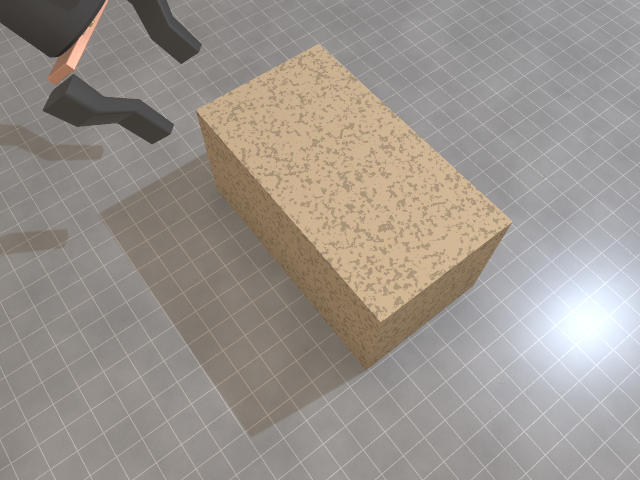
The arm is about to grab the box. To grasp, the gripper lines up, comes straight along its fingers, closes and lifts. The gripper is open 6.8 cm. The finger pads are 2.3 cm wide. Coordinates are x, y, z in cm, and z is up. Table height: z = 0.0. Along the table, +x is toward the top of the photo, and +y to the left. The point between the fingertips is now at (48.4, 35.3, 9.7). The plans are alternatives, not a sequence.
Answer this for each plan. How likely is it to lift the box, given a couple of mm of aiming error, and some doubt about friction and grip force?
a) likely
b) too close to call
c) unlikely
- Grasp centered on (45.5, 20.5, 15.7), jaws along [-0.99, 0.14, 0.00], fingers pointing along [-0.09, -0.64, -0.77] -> c
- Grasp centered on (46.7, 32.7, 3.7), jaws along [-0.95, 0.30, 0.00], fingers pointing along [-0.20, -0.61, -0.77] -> c
